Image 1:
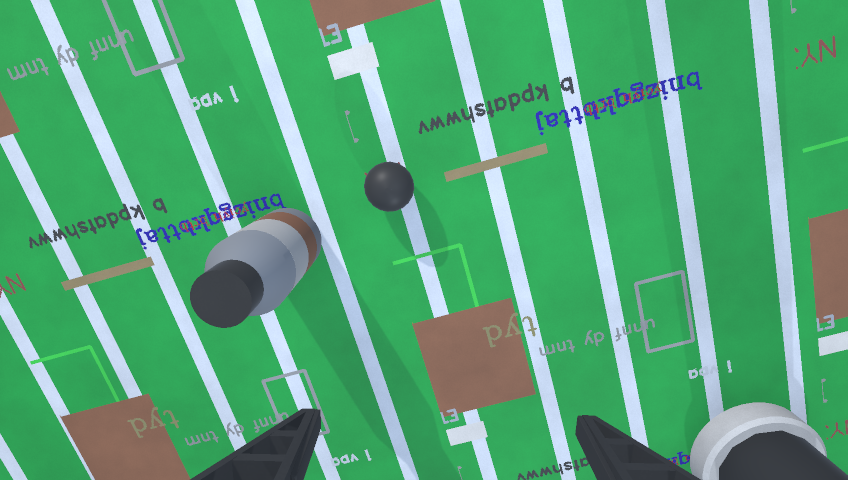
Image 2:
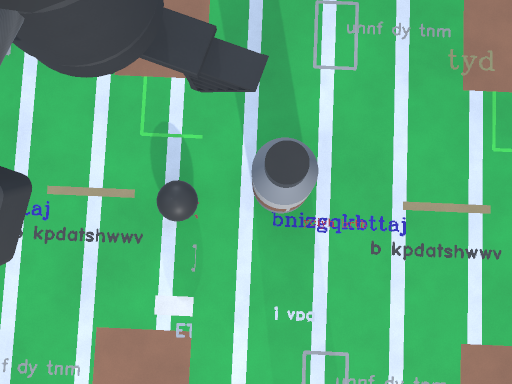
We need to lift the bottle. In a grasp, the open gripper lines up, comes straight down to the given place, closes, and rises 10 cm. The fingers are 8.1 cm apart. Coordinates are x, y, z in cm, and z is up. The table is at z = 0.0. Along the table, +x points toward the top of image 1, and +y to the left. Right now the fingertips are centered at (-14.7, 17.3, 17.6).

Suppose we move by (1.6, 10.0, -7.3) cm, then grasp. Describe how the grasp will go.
It's held firmly, and lifts cleanly.

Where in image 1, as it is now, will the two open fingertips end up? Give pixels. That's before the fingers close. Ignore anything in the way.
(138, 289) and (313, 294)

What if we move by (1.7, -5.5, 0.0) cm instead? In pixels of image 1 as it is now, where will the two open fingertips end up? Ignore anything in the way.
(495, 369) and (757, 376)

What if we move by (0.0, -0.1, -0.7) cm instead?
(330, 404) and (573, 410)

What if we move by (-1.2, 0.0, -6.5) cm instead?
(353, 352) and (529, 357)
